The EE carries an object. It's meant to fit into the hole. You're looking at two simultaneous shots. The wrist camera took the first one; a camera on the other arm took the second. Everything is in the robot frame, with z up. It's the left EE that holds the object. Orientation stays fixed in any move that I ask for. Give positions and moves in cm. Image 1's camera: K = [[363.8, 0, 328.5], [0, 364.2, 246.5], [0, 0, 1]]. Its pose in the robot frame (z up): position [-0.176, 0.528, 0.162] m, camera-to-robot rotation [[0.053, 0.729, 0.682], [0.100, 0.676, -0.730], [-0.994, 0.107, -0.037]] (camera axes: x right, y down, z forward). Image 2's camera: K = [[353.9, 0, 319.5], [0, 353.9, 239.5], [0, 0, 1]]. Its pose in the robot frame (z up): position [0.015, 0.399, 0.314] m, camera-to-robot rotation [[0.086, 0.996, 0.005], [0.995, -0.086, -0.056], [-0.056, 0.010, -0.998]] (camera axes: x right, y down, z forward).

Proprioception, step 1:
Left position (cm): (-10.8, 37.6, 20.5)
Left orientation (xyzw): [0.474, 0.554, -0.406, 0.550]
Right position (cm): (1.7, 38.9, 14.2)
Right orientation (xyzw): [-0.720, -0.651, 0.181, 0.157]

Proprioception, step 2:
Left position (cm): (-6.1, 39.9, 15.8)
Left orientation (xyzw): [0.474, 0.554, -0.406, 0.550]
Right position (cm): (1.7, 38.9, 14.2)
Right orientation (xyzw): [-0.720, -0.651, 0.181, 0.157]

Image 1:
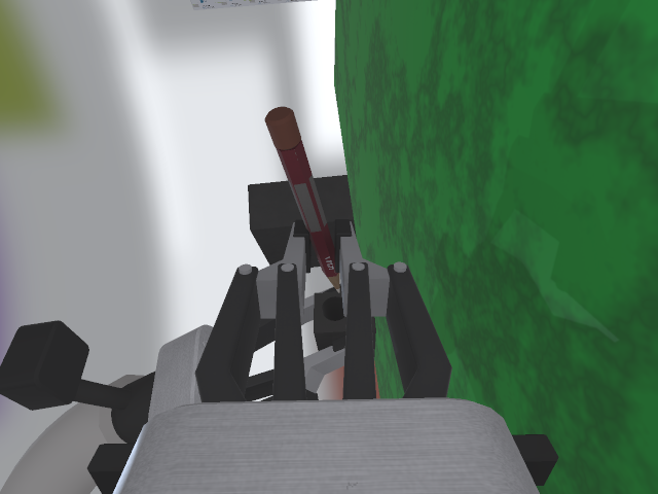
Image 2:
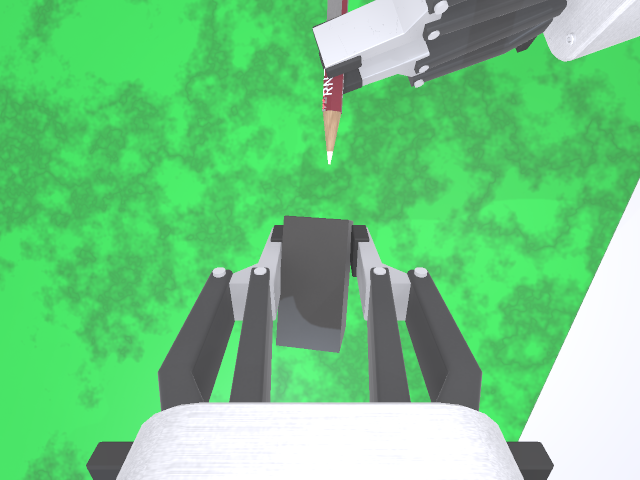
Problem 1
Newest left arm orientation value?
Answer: [0.474, 0.554, -0.406, 0.550]

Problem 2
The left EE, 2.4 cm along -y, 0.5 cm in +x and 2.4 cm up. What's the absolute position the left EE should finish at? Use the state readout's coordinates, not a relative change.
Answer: (-5.6, 37.5, 18.2)
